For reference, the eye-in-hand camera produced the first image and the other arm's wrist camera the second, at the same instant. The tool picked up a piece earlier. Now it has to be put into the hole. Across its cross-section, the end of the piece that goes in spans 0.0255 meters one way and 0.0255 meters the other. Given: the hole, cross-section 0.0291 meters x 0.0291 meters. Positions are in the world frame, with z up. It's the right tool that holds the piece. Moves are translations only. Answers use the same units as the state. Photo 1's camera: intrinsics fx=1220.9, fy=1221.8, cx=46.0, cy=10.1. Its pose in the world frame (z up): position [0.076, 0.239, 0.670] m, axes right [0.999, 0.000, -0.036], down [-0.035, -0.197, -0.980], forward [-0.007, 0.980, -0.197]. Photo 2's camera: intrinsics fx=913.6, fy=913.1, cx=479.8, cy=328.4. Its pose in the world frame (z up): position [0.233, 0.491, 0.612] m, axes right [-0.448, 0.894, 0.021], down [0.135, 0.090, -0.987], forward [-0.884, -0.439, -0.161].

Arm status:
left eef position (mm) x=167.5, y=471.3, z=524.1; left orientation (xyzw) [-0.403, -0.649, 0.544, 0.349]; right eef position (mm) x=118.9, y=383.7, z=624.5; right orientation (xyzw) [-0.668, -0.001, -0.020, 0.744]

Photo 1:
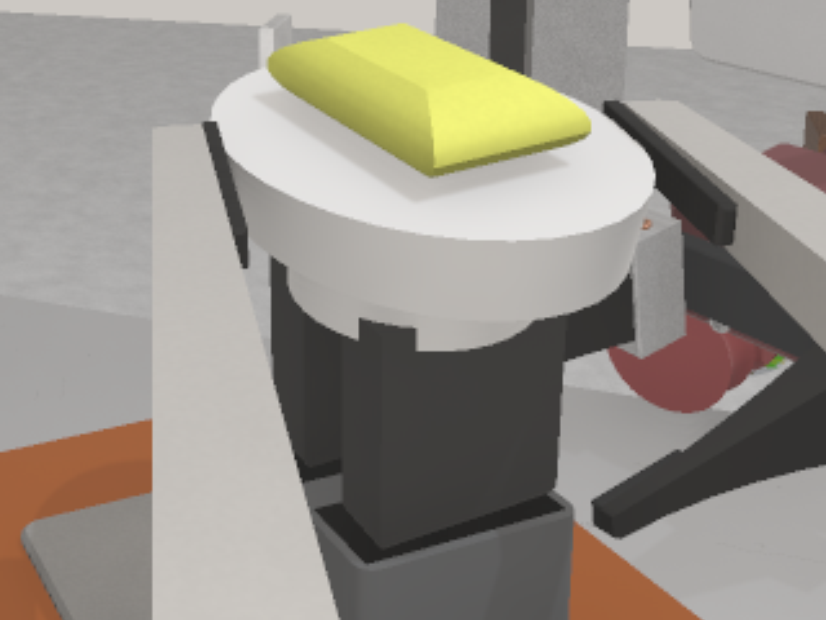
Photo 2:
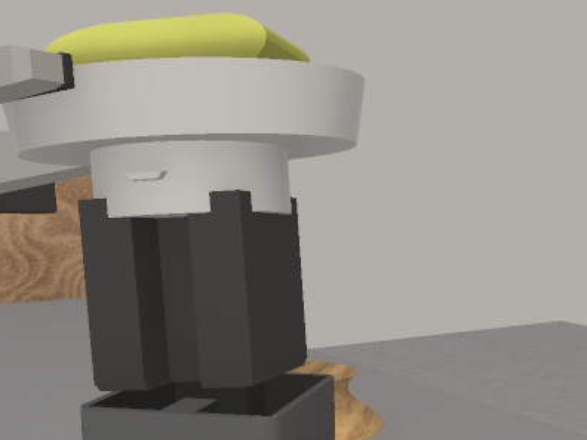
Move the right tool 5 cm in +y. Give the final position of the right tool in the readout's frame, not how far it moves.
x=118.9, y=433.7, z=624.5

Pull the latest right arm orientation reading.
[-0.668, -0.001, -0.020, 0.744]
